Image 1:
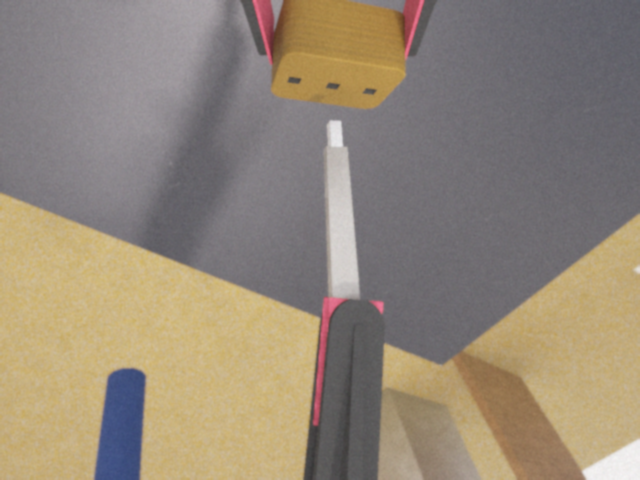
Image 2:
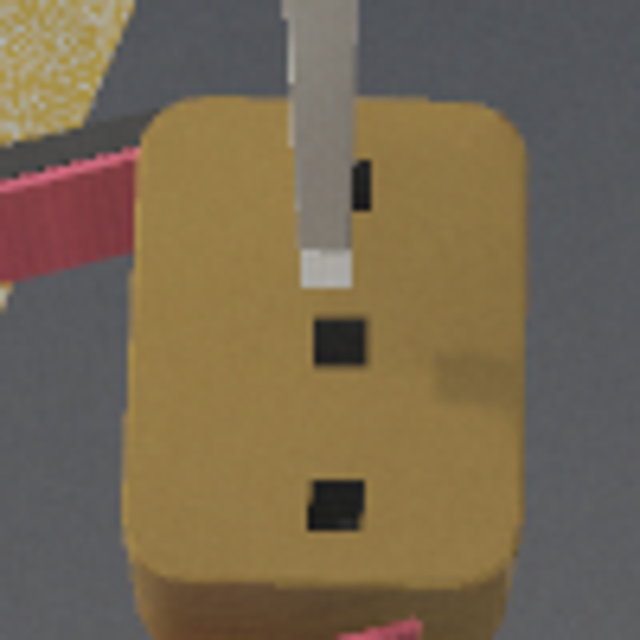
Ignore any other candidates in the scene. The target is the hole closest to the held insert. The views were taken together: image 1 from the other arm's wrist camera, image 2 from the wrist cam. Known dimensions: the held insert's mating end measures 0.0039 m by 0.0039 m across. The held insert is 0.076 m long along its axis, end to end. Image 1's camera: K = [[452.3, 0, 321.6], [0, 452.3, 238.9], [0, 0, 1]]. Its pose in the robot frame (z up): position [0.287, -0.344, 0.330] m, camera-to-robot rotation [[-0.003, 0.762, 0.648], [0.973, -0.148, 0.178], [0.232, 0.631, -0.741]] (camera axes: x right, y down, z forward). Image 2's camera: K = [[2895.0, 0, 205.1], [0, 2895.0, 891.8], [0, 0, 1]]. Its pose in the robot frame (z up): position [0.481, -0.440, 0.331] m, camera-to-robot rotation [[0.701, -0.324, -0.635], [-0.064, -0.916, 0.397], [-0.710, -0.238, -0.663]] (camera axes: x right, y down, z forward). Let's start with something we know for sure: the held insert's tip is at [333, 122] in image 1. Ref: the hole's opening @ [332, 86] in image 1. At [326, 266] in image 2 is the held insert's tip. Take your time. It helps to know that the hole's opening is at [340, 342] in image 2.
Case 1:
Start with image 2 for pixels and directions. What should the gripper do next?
Swing the held insert's rear end 4° closer to the camera, pivoting on its leading end. Shift the held insert 1.3 mm right. Then push it straight in.
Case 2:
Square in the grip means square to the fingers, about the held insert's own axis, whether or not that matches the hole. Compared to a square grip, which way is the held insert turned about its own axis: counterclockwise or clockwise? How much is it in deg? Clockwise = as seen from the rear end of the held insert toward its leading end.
Can't tell exactly from this view: somewhere between 13° clockwise and 19° counterclockwise. A closer look or another angle would help.
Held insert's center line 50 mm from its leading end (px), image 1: [342, 263]
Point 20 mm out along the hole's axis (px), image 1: [332, 139]
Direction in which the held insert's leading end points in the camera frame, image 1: [-0.05, -0.99, 0.13]
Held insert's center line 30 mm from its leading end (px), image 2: [324, 52]
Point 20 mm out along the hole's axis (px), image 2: [344, 238]
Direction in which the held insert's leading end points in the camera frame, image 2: [0.04, 0.28, 0.96]
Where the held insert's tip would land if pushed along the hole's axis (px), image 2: [325, 340]
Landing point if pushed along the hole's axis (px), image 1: [334, 84]
